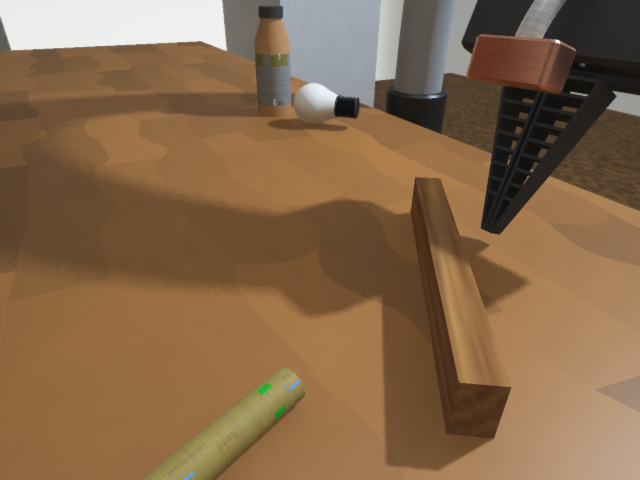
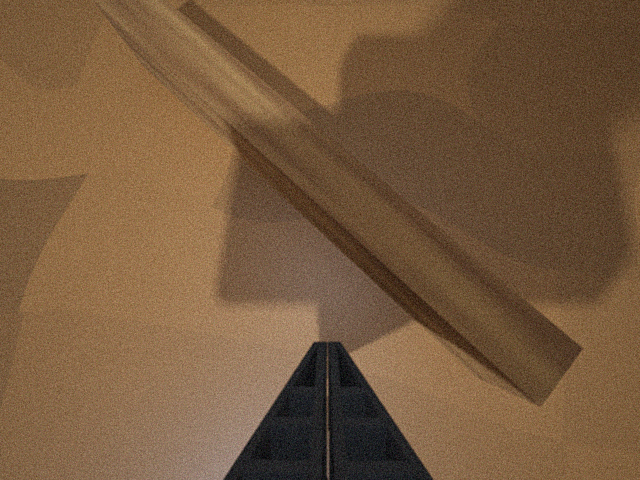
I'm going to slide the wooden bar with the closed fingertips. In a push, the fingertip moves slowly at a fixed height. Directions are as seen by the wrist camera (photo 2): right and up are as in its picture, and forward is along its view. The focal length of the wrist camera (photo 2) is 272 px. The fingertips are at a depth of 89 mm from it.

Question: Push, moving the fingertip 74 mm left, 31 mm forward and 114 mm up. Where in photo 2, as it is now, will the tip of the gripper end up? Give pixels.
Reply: (156, 69)

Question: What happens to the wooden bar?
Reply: It slides along with almost no turn.

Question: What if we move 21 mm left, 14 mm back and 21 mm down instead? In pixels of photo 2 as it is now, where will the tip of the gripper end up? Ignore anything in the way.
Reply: (252, 457)

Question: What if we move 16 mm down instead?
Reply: (327, 408)

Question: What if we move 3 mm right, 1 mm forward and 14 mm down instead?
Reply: (337, 400)

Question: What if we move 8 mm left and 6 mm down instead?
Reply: (303, 379)
